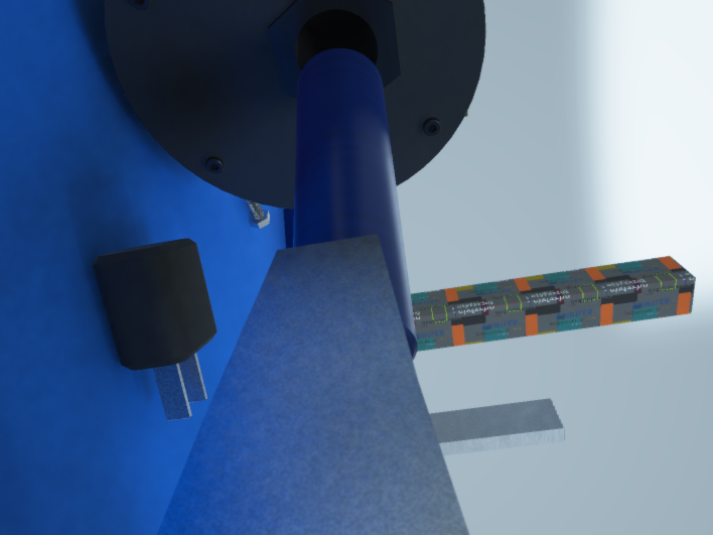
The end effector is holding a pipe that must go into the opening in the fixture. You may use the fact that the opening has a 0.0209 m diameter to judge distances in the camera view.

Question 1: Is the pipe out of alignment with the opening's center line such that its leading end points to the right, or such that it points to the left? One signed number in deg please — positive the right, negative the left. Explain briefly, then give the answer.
Leading end at [340, 91]
30 mm back along its center line: [344, 169]
If it were straight, that would be at [344, 169]
The difference has a component of 0.0 px to the right
At about 4.74 px/mm, that's 0.0 / 4.74 = 0.0 mm
Its back end leans asin(0.0 / 30) = 0° that way
=> 0
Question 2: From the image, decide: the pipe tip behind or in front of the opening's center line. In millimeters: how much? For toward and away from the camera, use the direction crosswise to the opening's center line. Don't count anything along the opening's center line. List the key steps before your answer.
Leading end at [340, 91], opening at [336, 52]
Gap along the axis ≈ 14.9 mm
Pushed straight in, it lands at [338, 59]
Its miss has a component of 6.3 px away from the viewer
Scale that way ≈ 3.89 px/mm
Offset = 6.3 / 3.89 = 1.6 mm
=> 1.6 mm behind
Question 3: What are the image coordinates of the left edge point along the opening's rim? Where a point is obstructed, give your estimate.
[295, 54]
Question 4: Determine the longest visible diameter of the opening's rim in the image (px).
83
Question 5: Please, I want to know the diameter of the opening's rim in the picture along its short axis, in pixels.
82
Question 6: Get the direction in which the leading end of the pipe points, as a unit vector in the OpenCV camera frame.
[-0.05, -0.81, 0.58]
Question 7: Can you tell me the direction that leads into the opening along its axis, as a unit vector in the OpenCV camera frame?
[-0.05, -0.81, 0.58]
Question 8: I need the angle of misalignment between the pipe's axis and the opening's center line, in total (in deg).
0
